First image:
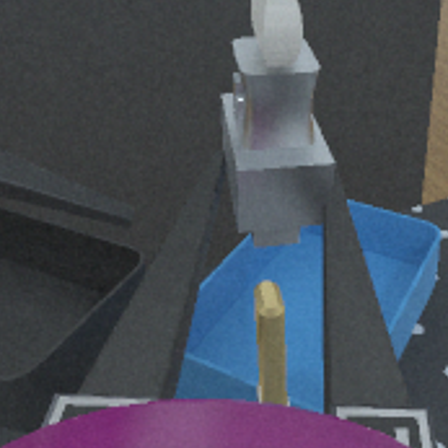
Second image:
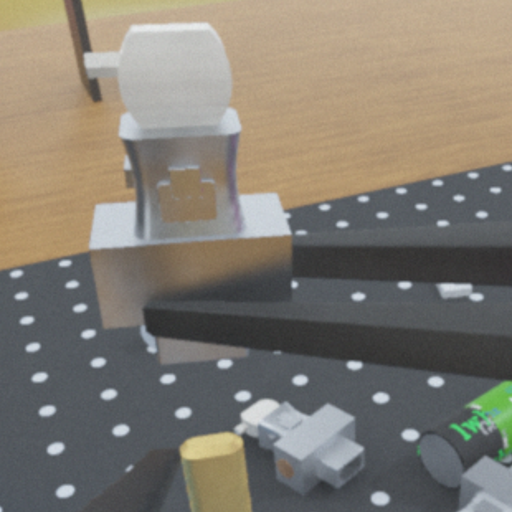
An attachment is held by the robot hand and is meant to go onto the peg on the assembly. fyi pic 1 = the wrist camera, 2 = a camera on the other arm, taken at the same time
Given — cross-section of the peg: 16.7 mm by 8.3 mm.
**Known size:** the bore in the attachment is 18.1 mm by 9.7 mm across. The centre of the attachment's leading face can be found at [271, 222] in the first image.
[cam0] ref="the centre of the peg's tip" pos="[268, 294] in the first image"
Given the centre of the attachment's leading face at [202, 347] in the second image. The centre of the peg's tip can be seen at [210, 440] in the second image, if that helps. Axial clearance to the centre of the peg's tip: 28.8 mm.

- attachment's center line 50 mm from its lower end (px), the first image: [274, 67]
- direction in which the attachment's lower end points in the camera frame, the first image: [-0.05, 0.87, 0.50]
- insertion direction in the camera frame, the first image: [0.00, 0.88, 0.47]
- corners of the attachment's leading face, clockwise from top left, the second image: [157, 337], [244, 329], [249, 357], [158, 365]
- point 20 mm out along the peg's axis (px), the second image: [200, 380]
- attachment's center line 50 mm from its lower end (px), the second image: [181, 140]
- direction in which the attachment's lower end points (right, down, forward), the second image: [0.00, 0.81, 0.58]
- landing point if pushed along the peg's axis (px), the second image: [216, 436]
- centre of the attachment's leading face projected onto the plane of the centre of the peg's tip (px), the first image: [273, 297]
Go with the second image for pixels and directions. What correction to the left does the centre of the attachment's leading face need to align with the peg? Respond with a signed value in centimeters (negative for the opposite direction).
0.18
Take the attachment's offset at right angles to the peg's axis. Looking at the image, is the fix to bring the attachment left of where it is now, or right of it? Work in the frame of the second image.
The fix is to bring it left.
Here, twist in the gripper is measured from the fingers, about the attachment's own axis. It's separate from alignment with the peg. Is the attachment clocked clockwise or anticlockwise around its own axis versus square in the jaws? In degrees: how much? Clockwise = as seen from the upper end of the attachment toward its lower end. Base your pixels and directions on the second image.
anticlockwise, 13°
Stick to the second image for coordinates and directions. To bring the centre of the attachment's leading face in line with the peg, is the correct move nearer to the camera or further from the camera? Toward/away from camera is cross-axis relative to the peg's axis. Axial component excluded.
nearer
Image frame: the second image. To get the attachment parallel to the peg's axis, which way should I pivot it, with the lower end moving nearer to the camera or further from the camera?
further
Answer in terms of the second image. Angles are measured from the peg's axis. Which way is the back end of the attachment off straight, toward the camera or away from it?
Away from the camera, by 2°.
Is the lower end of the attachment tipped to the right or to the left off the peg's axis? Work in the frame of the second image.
left
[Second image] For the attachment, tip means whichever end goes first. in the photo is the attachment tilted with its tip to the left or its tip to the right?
left
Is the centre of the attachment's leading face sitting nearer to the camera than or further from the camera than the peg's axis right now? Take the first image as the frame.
nearer
